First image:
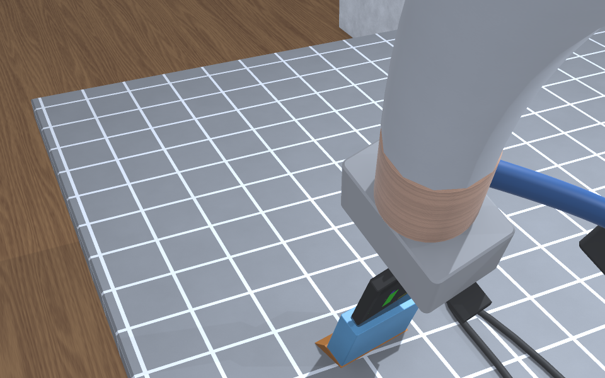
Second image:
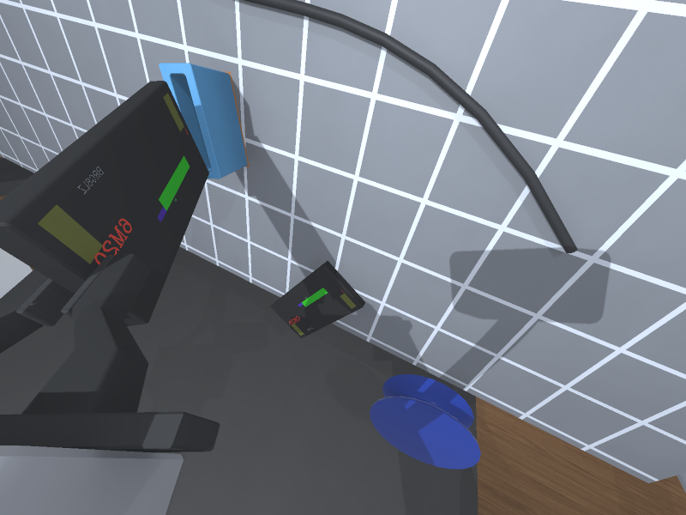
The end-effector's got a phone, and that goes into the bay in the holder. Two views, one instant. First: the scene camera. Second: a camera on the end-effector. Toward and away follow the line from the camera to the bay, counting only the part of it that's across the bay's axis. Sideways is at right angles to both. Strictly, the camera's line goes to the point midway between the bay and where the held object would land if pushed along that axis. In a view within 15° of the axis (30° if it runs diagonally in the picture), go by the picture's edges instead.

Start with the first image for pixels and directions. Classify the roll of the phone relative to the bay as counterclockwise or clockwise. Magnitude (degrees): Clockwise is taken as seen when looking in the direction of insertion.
0 deg
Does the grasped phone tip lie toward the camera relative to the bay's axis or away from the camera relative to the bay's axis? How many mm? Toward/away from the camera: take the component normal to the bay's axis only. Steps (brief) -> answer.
The first image: tip at x=385, y=300, bay at x=383, y=306
The second image: tip at x=183, y=133, bay at x=192, y=127
Let g be the gap along the axis, d the offset away from the first image's camera, and s the offset to the right in the first image
s ≈ -0.5 mm
In the first image it looks 4.7 mm out along the axis: 0.59 g + 0.81 d = 4.7
In the second image it looks 3.2 mm across the axis (down is positive): -0.92 d - 0.39 s = 3.2
Solving: g = 12.5 mm, d = -3.3 mm
=> toward, 3.3 mm
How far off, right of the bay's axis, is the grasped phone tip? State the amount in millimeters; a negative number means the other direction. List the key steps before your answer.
Tip at x=385, y=300, bay at x=383, y=306
Gap along the axis ≈ 12.6 mm
Pushed straight in, it lands at x=381, y=309
Its miss has a component of 0.6 px left
Scale that way ≈ 1.32 px/mm
Offset = 0.6 / 1.32 = 0.5 mm
=> -0.5
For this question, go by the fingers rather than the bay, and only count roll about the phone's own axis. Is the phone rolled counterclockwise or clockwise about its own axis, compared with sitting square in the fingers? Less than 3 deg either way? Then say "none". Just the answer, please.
none
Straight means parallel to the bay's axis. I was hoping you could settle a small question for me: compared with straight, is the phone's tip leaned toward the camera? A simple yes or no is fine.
No
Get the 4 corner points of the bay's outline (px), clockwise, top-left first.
x=349, y=316, x=407, y=286, x=415, y=295, x=357, y=327
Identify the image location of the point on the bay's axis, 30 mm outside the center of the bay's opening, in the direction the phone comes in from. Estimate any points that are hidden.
x=394, y=285
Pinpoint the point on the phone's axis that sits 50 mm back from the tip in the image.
x=395, y=285
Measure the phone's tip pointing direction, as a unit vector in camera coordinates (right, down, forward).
[-0.04, 0.34, 0.94]
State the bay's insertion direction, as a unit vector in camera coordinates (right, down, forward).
[-0.19, 0.63, 0.75]
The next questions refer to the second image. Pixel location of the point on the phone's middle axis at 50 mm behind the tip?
x=155, y=176
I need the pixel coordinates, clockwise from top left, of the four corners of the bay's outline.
x=168, y=73, x=184, y=73, x=212, y=171, x=198, y=171
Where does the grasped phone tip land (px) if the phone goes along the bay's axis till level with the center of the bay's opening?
x=195, y=132
